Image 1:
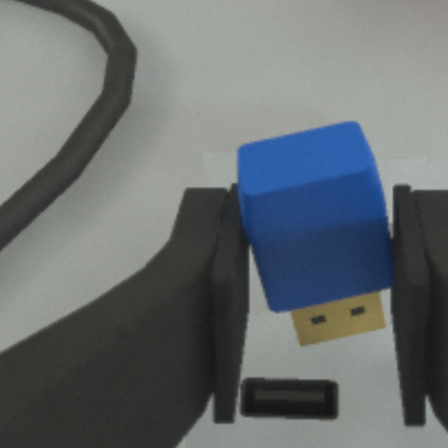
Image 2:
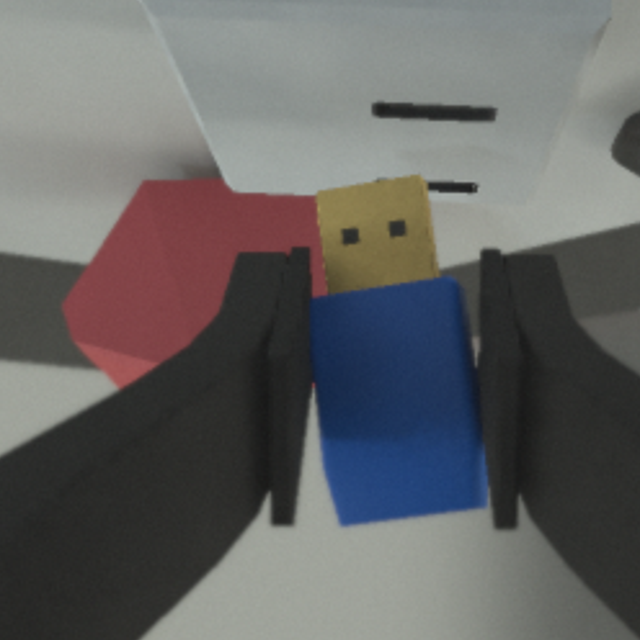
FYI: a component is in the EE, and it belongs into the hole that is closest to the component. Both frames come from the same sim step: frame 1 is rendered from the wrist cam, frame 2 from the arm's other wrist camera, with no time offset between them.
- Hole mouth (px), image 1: (289, 398)
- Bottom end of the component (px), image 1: (340, 324)
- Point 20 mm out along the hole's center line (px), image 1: (293, 319)
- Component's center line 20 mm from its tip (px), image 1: (320, 238)
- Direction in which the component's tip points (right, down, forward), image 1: [0.15, 0.70, 0.70]
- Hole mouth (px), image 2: (434, 112)
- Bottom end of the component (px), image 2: (371, 186)
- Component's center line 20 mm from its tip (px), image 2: (394, 365)
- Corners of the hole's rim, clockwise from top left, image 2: (376, 103), (492, 108), (489, 121), (377, 116)
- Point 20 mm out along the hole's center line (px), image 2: (426, 296)
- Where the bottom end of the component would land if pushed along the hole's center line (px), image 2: (374, 129)
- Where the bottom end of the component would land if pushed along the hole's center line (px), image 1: (337, 349)
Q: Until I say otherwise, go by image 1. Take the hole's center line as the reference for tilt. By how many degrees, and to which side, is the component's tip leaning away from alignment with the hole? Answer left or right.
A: 10 degrees, right
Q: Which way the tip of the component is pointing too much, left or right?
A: It points too much to the right.
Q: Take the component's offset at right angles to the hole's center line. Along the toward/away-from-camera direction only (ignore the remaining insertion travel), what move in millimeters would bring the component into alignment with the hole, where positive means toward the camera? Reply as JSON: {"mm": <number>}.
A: {"mm": 8}
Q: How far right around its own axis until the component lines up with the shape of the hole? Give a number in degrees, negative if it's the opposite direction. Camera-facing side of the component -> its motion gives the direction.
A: -10
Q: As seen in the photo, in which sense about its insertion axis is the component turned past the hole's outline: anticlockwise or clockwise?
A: anticlockwise
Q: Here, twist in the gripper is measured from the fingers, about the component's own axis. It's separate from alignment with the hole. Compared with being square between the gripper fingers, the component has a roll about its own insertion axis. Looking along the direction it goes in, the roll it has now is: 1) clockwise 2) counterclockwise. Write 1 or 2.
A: 2
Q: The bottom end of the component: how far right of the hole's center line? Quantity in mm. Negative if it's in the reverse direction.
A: +6
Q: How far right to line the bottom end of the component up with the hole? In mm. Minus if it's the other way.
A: -6
